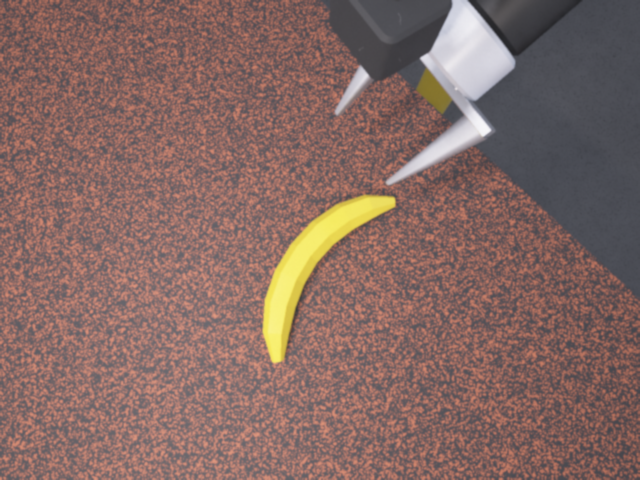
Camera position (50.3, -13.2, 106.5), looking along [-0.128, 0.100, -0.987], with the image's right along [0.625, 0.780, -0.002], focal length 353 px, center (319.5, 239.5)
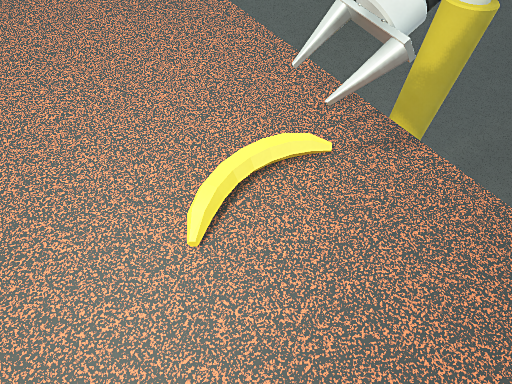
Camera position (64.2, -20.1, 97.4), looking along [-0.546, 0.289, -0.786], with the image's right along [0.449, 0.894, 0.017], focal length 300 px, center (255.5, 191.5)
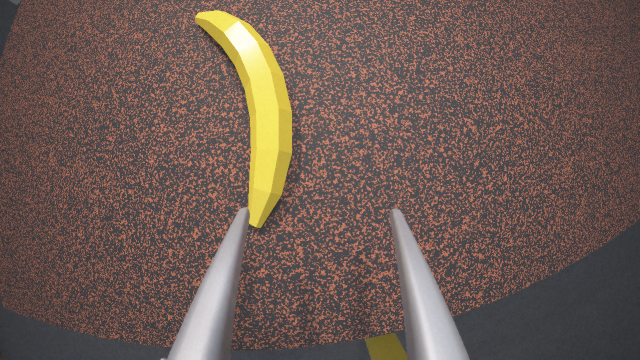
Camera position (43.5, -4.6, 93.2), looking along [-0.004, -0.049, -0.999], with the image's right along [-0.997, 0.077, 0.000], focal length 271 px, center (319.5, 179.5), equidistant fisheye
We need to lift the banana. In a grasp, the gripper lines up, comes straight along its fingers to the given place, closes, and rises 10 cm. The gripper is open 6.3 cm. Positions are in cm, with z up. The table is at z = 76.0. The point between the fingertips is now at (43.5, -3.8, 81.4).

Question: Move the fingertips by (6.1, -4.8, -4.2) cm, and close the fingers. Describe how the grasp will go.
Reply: A finger hits the banana on the way in.

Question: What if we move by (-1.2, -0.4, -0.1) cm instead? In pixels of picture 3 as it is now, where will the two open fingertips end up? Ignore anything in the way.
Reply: (275, 200) and (414, 200)
